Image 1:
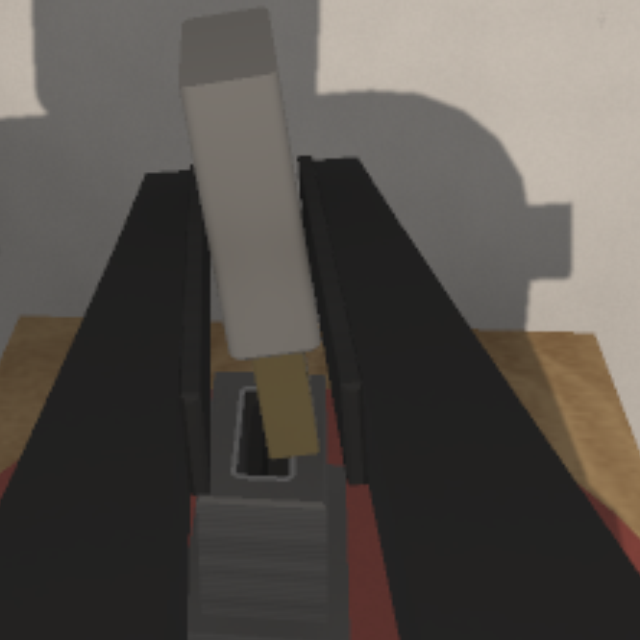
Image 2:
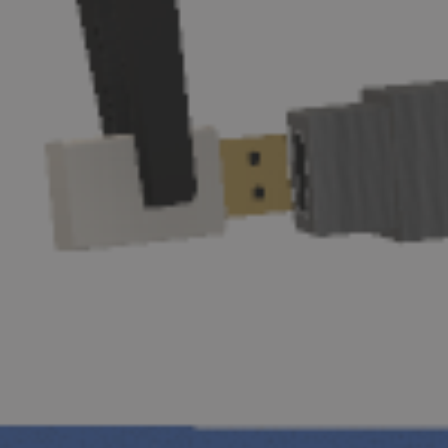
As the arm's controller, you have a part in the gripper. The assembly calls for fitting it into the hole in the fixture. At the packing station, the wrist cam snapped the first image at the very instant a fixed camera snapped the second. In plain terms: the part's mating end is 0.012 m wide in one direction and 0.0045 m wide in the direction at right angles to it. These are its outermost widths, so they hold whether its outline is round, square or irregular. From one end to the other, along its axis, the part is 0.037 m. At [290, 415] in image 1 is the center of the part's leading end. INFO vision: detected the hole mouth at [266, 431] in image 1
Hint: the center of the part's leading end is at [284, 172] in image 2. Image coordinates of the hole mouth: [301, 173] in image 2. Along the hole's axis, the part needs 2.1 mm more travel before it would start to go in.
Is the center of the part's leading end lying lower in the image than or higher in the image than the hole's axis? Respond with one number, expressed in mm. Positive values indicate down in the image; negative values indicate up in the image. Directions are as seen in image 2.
-0.4

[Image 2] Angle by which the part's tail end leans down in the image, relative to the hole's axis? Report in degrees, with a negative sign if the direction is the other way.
0.3

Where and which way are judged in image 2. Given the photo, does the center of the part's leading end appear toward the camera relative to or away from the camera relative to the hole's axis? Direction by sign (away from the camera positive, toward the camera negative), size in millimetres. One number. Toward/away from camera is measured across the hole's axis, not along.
2.3

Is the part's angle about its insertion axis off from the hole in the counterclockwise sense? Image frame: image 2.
Yes.

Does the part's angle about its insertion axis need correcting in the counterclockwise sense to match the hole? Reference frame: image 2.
No.

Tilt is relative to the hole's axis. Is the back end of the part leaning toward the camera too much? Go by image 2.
Yes
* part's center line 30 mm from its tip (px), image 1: [240, 124]
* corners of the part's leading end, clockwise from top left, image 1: [263, 379], [308, 373], [320, 455], [269, 461]
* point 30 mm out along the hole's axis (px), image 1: [259, 141]
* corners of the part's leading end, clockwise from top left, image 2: [274, 134], [286, 133], [293, 210], [281, 211]
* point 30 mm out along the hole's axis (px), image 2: [113, 192]
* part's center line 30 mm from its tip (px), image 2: [104, 191]
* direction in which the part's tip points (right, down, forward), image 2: [0.90, -0.08, 0.42]
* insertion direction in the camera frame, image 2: [0.95, -0.09, 0.30]
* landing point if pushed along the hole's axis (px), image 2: [296, 171]
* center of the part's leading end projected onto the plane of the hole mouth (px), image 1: [290, 433]

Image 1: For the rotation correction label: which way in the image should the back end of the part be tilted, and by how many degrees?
Right, 7.4°

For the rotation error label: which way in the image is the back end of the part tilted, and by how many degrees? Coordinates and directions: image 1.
Left, 7.4°
